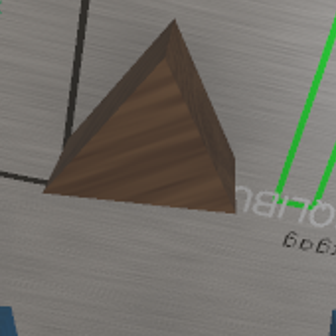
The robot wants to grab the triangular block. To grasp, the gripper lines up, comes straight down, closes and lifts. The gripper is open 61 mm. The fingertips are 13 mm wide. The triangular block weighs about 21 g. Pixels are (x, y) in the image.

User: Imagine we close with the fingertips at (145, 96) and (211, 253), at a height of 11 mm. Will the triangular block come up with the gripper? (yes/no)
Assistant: no
